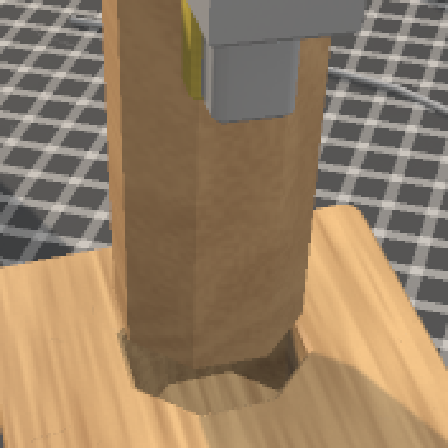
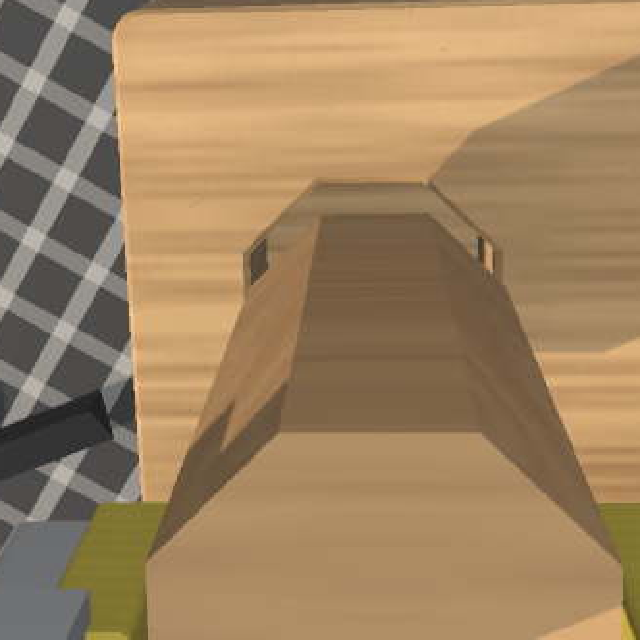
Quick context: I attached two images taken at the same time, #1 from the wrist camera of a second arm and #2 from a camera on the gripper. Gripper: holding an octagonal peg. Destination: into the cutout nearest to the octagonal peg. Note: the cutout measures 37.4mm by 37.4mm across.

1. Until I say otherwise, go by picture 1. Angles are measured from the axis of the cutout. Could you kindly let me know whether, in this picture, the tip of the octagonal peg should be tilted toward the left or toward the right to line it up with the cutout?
The tip should be tilted toward the right.
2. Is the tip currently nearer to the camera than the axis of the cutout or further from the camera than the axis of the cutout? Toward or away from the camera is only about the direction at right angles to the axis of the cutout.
Nearer
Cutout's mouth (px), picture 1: (214, 342)
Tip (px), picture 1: (208, 301)
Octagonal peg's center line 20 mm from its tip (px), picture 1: (210, 225)
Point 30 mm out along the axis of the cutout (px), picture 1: (208, 233)
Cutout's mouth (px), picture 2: (372, 302)
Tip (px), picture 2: (376, 338)
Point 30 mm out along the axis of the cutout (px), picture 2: (373, 380)
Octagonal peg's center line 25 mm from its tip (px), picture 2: (377, 400)
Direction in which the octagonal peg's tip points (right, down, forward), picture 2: [0.06, -0.17, 0.98]
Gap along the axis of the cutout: 13 mm
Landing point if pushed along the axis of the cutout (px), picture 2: (376, 308)
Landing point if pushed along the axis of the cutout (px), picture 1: (210, 344)
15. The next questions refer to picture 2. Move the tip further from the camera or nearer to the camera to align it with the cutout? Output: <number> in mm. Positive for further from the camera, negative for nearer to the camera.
-1
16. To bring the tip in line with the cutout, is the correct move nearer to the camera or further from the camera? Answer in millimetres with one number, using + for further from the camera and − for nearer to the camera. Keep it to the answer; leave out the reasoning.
-1
